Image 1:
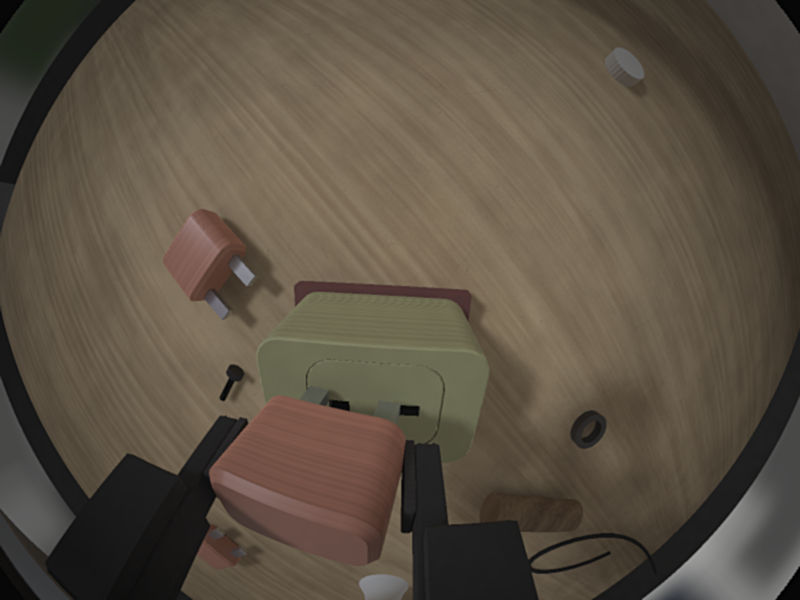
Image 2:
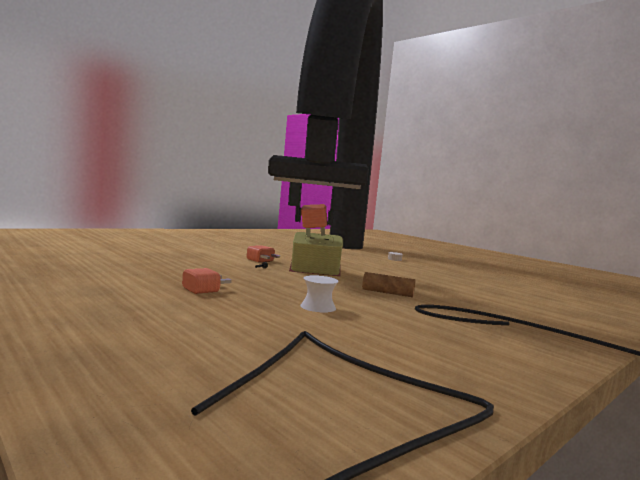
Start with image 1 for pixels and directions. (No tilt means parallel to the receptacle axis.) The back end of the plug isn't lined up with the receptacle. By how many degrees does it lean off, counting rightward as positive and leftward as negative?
-9°
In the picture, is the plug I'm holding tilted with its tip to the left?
No
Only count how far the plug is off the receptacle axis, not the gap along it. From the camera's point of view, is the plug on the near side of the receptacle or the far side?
The near side.
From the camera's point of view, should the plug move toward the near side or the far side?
Toward the far side.
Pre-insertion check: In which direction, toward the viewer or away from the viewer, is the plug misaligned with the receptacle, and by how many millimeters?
Toward the viewer, 4.0 mm
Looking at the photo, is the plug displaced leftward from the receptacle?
Yes
